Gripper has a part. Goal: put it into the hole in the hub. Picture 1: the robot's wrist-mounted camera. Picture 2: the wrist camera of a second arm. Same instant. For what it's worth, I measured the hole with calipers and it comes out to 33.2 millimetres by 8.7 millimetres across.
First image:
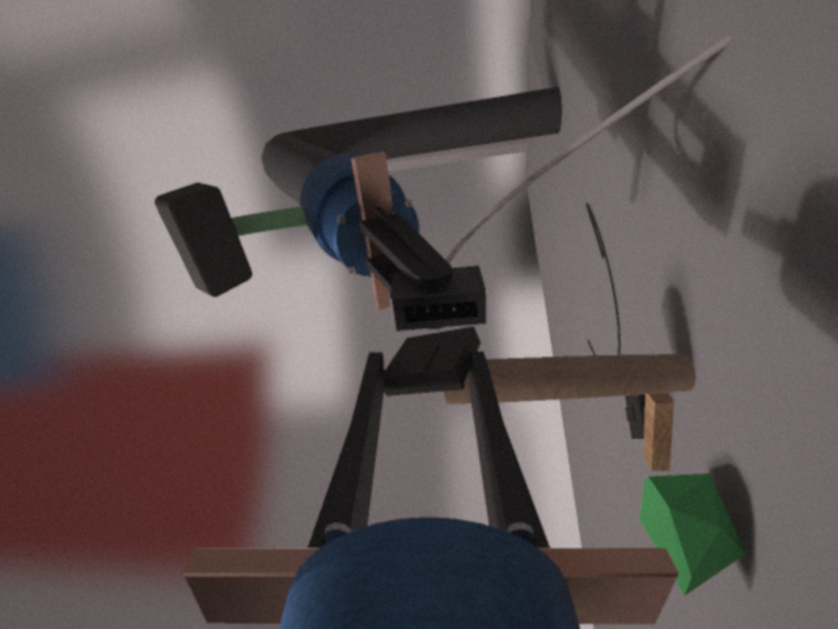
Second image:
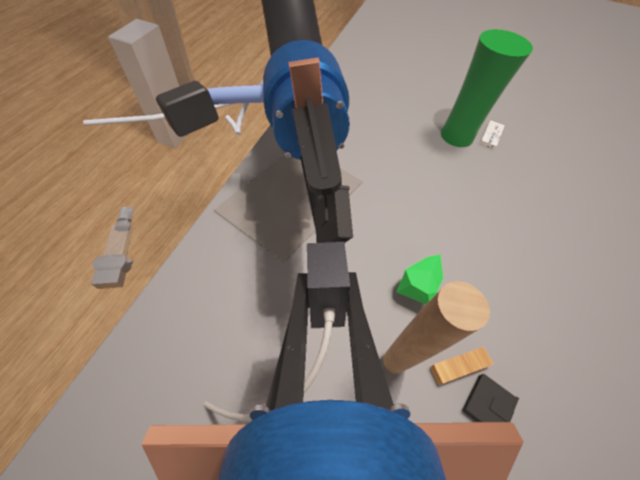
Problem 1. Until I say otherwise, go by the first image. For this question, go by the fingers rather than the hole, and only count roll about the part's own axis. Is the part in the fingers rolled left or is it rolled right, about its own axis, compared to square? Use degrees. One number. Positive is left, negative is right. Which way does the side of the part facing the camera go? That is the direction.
+24.1
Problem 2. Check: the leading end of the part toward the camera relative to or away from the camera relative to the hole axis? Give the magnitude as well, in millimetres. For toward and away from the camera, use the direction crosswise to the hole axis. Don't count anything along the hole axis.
Away, 5.5 mm
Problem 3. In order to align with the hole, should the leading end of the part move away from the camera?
No
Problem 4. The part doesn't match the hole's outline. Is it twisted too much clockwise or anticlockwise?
anticlockwise
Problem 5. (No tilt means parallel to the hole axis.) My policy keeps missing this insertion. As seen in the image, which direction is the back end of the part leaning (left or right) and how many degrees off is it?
Left, 21.1 degrees
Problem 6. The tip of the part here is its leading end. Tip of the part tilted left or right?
Right
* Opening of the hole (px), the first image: (440, 312)
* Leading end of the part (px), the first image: (442, 339)
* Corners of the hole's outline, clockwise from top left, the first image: (403, 307), (477, 300), (478, 317), (405, 323)
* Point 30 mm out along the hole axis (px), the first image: (444, 353)
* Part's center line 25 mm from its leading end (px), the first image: (422, 376)
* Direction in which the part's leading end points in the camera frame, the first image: [0.36, -0.52, 0.77]
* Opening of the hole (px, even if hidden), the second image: (325, 267)
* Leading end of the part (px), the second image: (333, 246)
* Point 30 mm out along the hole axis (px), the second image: (322, 225)
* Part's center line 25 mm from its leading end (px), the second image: (330, 205)
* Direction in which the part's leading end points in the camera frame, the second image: [0.06, 0.95, -0.30]
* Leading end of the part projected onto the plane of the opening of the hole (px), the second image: (335, 266)
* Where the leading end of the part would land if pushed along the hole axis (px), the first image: (441, 322)
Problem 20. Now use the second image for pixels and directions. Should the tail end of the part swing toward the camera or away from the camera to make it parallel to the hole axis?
Away
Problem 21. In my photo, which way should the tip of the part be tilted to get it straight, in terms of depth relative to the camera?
Toward the camera
